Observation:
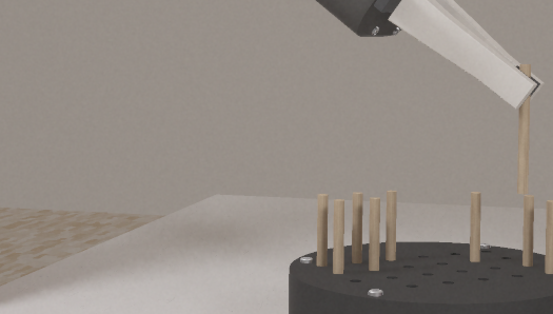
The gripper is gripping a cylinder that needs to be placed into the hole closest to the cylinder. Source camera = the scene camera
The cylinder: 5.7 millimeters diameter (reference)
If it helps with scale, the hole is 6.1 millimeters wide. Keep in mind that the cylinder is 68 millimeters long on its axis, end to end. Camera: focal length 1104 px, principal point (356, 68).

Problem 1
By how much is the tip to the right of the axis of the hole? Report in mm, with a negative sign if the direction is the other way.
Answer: 1.9
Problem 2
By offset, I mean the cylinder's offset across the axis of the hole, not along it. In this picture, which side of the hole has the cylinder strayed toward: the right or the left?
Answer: It has strayed toward the right.
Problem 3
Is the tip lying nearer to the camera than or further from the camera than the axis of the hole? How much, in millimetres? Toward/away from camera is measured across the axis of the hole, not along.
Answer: Hard to tell from this view: probably between 7.0 mm nearer and 4.0 mm further. I'd look again from closer, or from another side.
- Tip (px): (522, 193)
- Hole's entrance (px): (517, 276)
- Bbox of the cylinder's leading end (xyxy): [517, 192, 528, 194]
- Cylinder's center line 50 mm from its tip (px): (524, 99)
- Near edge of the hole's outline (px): (517, 277)
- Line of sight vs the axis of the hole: 78.1°
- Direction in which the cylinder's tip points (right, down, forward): [-0.02, 1.00, 0.03]
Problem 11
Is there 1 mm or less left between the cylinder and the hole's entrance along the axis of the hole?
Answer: No
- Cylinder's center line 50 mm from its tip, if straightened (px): (524, 99)
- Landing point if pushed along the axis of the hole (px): (521, 275)
